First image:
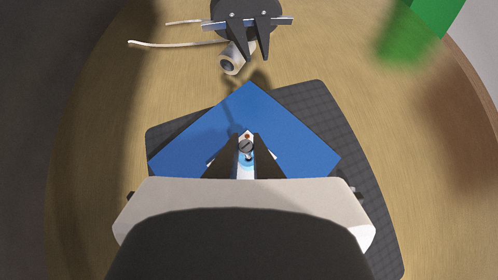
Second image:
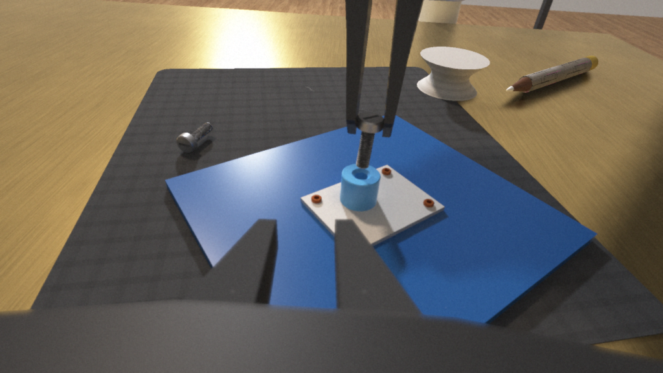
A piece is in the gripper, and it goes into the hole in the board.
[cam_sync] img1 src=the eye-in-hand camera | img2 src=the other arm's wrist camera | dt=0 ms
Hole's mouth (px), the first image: x=248, y=157
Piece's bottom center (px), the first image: x=248, y=155
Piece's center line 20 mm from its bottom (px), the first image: x=246, y=147
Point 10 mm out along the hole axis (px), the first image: x=247, y=153
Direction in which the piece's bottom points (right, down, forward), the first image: [0.07, 0.39, 0.92]
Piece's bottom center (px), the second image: x=362, y=165
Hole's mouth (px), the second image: x=361, y=173
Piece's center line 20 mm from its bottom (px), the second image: x=369, y=126
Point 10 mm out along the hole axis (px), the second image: x=363, y=155
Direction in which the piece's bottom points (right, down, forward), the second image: [-0.10, 0.79, 0.61]
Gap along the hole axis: 4.6 mm
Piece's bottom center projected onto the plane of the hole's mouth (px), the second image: x=361, y=173
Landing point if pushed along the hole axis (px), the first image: x=248, y=157
